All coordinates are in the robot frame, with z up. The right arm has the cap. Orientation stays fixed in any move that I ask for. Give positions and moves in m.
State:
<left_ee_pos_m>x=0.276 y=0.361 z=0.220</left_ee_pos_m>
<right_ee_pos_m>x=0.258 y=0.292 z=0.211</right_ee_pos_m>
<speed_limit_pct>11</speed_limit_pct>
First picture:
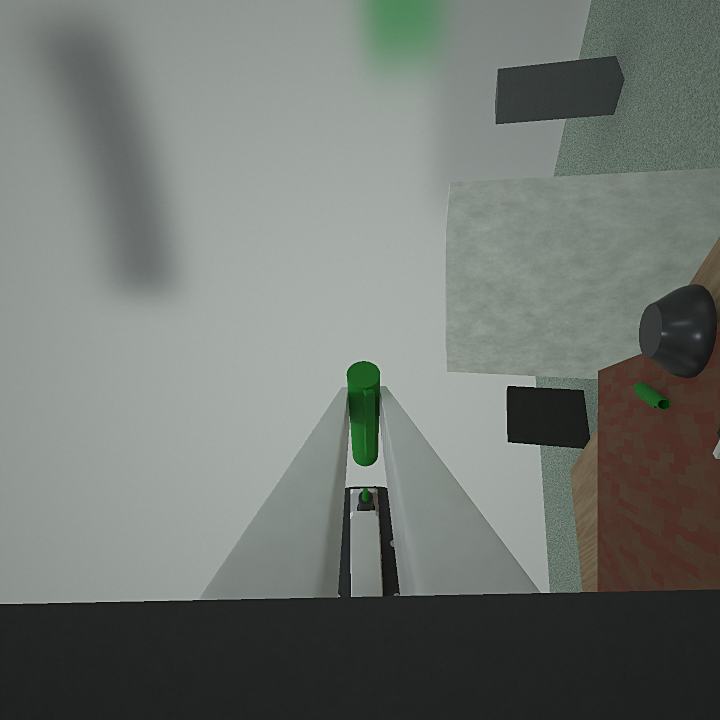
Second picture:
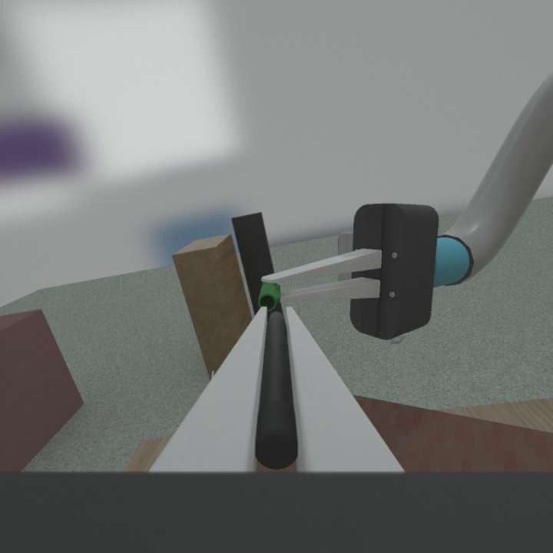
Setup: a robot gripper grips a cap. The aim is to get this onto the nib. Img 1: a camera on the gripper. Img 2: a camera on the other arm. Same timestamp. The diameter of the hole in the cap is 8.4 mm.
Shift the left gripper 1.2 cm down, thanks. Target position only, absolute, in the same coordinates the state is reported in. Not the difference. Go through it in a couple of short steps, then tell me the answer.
Now at x=0.276 y=0.361 z=0.220
Move by x=0.000 y=0.000 z=-0.012
x: 0.276 + 0.000 = 0.276
y: 0.361 + 0.000 = 0.361
z: 0.220 - 0.012 = 0.208
Answer: x=0.276 y=0.361 z=0.208

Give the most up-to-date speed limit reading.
11%
